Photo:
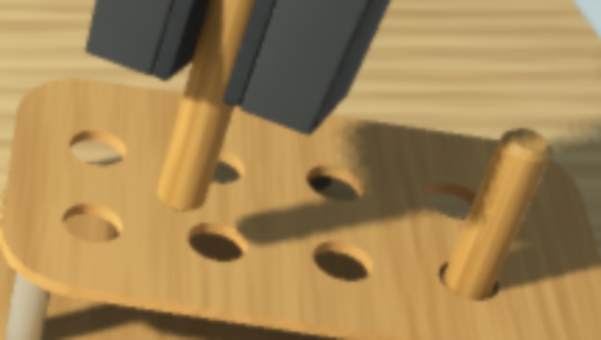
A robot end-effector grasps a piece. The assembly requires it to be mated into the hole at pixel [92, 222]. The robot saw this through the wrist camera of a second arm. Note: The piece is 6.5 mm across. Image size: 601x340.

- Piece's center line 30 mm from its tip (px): (235, 9)
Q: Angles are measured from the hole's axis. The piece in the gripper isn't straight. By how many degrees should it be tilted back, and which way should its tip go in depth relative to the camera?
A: 2.1°, tip toward the camera
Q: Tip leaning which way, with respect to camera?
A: Away from the camera.
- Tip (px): (179, 199)
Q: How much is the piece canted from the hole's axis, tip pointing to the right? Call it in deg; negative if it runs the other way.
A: -1.5
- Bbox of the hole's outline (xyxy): [62, 203, 122, 242]
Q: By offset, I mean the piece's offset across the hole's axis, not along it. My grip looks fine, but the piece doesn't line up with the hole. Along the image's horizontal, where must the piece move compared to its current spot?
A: To the left of it.
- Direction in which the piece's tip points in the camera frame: [-0.11, 0.71, 0.70]
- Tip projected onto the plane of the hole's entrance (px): (166, 251)
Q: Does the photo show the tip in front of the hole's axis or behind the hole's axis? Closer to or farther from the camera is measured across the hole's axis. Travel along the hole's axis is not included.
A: In front
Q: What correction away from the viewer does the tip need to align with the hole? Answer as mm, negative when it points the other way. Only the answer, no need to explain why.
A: 2.4
